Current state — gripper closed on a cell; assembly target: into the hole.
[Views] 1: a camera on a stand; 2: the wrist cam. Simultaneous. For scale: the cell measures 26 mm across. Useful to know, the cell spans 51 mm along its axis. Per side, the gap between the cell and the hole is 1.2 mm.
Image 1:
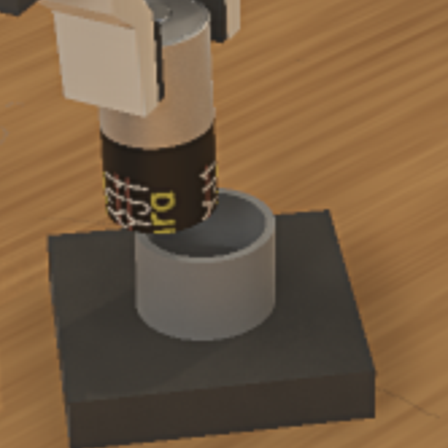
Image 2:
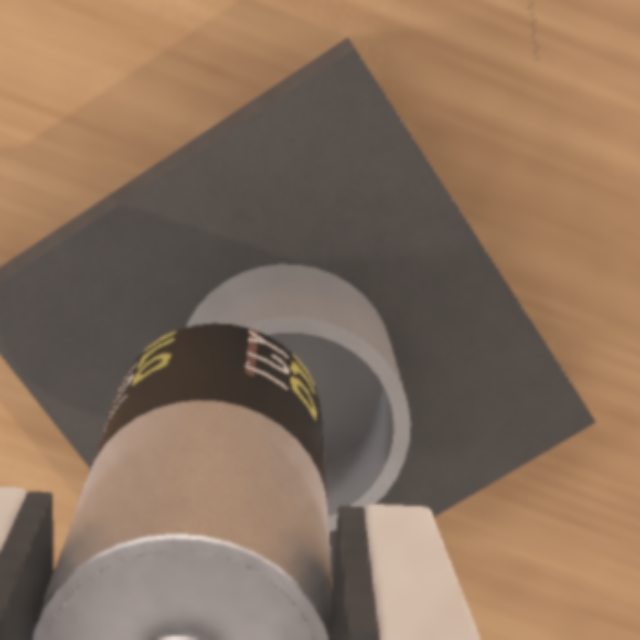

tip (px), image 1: (162, 203)
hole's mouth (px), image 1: (205, 224)
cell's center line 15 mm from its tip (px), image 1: (158, 149)
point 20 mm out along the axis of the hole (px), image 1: (204, 151)
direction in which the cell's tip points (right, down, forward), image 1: [-0.02, 0.90, 0.43]
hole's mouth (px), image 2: (288, 430)
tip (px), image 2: (218, 419)
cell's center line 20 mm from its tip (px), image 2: (207, 498)
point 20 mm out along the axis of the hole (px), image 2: (293, 508)
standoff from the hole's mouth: 9.3 mm
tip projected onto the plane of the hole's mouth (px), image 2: (220, 388)
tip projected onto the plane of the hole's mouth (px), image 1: (162, 237)
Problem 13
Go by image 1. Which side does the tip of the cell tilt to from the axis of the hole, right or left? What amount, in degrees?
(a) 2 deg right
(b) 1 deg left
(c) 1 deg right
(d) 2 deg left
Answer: a
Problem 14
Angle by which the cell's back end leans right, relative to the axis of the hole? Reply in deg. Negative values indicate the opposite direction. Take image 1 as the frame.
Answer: -2
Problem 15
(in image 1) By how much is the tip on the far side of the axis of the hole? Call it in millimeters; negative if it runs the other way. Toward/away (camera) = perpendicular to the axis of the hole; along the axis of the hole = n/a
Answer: -5.1
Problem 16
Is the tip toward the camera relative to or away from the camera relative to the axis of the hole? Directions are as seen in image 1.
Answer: toward
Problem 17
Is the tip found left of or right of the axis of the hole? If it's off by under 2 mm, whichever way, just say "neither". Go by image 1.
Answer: left
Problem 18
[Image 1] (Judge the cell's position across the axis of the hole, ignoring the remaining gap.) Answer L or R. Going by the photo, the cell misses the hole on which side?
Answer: L
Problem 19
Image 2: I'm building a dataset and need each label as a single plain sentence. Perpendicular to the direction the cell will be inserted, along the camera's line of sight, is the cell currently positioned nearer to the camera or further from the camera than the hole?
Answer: It is positioned nearer to the camera.
